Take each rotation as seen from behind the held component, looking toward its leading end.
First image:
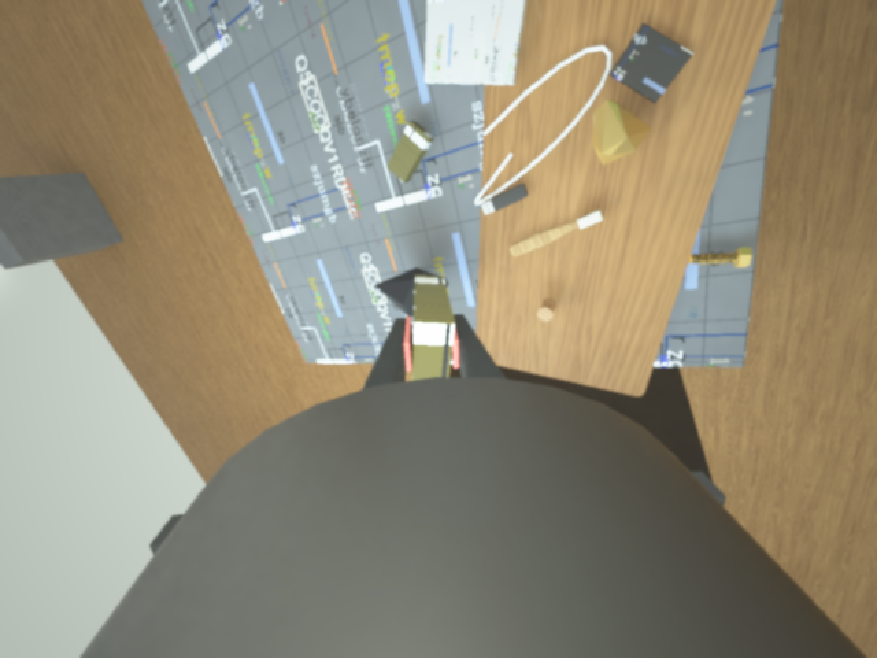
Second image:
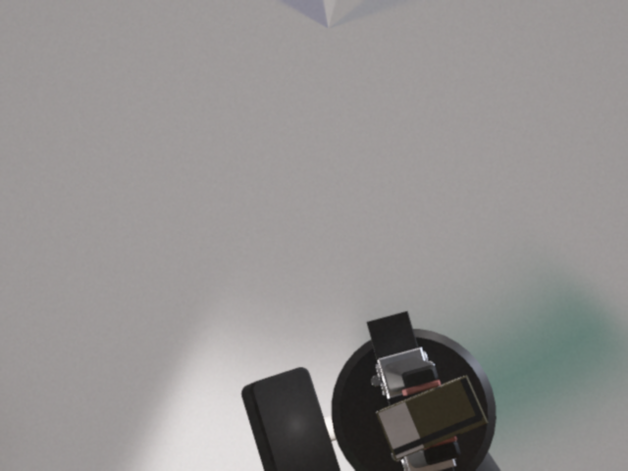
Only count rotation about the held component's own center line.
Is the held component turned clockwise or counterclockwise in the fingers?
clockwise
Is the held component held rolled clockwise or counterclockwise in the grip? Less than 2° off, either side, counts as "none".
clockwise
